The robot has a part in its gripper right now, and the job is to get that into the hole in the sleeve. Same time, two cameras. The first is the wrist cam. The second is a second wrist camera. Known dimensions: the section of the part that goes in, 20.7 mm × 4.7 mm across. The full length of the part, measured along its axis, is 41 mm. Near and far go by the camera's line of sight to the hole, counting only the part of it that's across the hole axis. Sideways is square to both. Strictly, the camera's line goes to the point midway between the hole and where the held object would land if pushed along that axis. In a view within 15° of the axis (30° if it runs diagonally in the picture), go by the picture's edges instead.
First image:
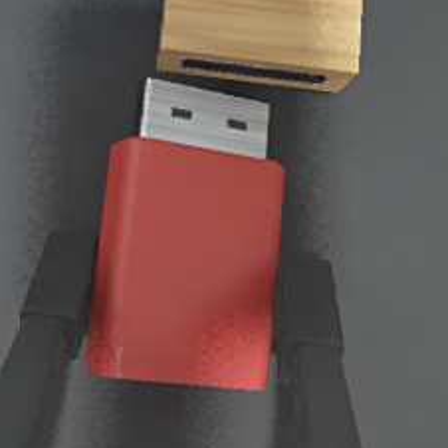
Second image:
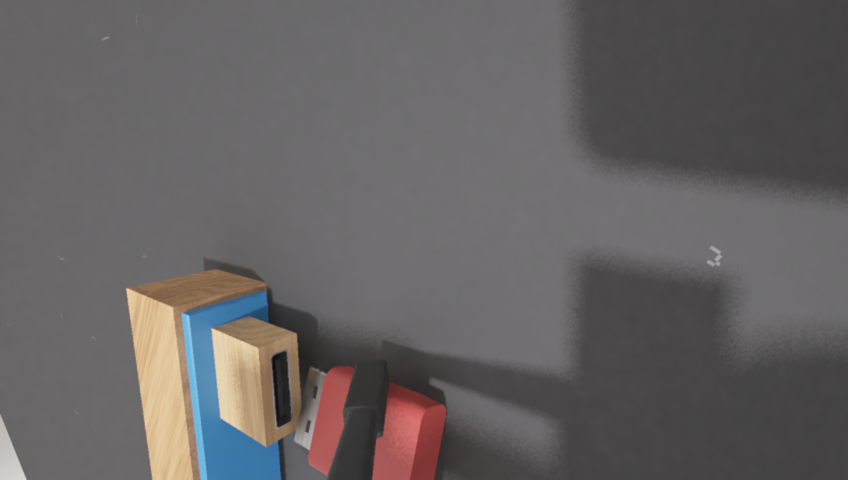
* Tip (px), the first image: (205, 93)
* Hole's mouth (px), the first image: (253, 71)
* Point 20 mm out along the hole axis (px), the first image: (242, 209)
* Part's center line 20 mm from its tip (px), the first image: (192, 226)
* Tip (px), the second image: (307, 403)
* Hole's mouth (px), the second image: (281, 389)
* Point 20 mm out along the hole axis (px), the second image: (332, 414)
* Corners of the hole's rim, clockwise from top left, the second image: (271, 356), (286, 349), (291, 420), (276, 428)
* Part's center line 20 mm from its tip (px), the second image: (358, 428)
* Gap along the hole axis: 2.5 mm
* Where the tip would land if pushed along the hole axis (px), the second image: (302, 400)
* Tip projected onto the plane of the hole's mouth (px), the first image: (207, 76)
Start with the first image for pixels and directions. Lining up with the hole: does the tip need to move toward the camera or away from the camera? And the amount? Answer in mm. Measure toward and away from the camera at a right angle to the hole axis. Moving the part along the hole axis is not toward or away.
Toward, 5.5 mm
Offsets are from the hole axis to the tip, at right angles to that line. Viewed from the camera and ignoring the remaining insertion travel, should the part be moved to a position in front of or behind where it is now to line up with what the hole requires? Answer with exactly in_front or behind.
in_front
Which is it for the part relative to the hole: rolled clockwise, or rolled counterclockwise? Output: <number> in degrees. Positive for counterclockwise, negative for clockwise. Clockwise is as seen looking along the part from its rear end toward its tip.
-19
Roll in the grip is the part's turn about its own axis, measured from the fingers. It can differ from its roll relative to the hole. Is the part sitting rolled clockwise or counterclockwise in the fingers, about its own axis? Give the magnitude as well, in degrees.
Clockwise, 24°
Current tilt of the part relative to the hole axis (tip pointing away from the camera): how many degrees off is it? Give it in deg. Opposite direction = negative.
0
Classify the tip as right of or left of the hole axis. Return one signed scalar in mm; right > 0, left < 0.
-6.8
